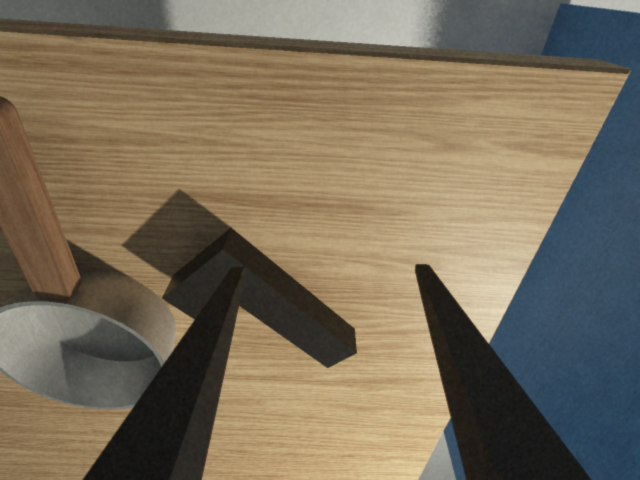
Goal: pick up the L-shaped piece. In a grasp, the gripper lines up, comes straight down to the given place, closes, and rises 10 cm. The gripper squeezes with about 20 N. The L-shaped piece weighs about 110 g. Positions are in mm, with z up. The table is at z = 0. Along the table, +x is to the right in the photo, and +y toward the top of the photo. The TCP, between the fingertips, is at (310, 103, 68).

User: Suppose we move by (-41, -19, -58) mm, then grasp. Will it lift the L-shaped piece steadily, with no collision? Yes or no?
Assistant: No
